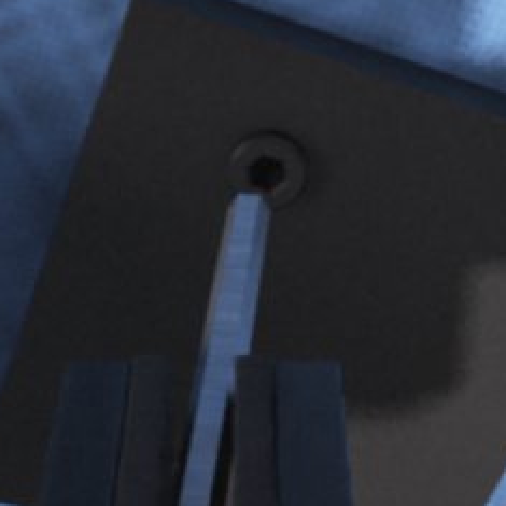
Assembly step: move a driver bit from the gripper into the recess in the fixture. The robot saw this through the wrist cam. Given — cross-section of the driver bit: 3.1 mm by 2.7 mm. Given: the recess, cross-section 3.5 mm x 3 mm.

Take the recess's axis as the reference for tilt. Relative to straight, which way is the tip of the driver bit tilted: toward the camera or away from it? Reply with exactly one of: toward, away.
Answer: toward

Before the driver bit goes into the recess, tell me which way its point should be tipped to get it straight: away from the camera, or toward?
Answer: Away

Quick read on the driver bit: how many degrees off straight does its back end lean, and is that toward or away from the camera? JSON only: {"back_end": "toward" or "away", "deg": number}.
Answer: {"back_end": "away", "deg": 4}

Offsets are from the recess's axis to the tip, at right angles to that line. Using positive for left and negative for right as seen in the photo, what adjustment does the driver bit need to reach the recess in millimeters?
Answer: -1.5 mm

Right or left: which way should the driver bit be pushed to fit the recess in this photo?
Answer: It should be pushed to the right.

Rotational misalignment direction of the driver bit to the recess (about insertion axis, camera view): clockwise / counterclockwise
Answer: counterclockwise

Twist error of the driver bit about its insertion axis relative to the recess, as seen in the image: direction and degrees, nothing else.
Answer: counterclockwise 20°

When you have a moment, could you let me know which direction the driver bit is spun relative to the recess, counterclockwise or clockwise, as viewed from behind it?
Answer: Counterclockwise

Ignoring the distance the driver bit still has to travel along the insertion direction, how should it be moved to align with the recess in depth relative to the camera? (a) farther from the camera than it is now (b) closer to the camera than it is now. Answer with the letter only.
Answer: a

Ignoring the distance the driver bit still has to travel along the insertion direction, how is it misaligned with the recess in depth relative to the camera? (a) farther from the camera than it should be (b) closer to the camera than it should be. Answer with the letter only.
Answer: b

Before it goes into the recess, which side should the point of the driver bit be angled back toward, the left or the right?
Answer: It should be angled back toward the left.
